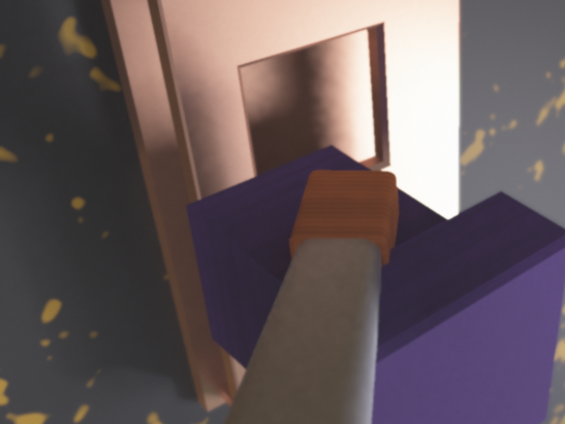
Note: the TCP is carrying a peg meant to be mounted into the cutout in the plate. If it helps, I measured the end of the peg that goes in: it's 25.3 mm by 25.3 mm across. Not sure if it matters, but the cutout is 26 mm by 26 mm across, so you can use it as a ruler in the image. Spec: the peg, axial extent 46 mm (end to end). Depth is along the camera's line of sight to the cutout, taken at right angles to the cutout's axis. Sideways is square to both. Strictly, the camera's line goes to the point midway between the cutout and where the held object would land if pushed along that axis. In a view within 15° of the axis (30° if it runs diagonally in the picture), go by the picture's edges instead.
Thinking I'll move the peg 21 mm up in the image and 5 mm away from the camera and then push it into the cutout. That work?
Not yet. Tilt the peg's tail end 3 degrees towards the camera, pivoting on its tip. Then make that move, and push it straight in.

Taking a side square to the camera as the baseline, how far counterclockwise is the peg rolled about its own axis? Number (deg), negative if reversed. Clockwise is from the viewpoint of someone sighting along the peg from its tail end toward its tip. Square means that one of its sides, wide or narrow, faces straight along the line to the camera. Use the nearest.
-35

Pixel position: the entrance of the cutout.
[322, 121]

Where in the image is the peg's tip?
[267, 238]

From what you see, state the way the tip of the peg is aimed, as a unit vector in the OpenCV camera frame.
[-0.71, -0.48, 0.51]

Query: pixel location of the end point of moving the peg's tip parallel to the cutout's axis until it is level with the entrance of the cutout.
[231, 209]
